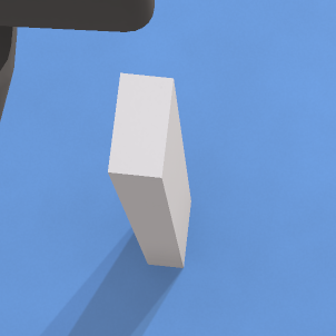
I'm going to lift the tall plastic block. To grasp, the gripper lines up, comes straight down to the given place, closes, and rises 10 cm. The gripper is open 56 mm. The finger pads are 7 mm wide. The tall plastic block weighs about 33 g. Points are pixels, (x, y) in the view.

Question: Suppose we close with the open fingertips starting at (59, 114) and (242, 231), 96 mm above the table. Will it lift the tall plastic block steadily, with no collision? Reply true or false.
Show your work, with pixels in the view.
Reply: Way in: clear.
The fingers overlap it by 32 mm from their tips.
Width at the pads: 17 mm
Once gripped, the pads press on it head-on.
Weight: about 33 g
Center of mass: (158, 189), 3 mm horizontally from the middle of where it's gripped
The pads can hold that.
Answer: true
